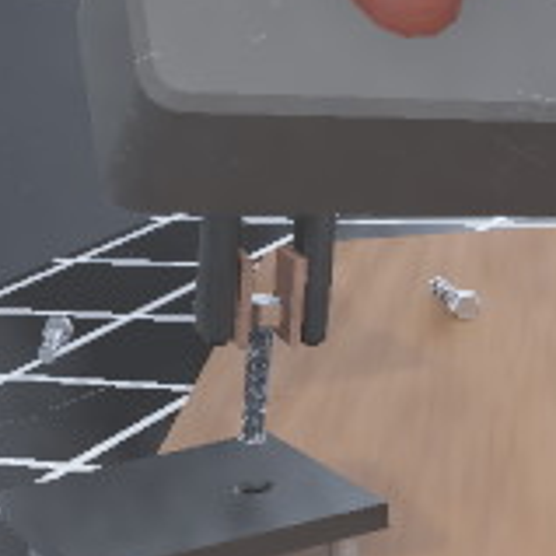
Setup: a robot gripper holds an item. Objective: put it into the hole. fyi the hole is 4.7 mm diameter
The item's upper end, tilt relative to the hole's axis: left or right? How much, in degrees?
10 degrees right
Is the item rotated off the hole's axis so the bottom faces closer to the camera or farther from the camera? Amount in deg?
0 degrees
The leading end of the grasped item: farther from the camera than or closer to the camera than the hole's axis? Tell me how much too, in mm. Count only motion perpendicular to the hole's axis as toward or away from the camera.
7 mm farther
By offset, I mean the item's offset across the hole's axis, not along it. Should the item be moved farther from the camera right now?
No
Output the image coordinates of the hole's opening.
[254, 487]
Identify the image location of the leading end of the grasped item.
[251, 441]
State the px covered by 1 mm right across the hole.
6.3
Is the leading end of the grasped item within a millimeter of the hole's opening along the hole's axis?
No
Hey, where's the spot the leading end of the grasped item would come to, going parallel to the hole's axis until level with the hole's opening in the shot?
[255, 473]
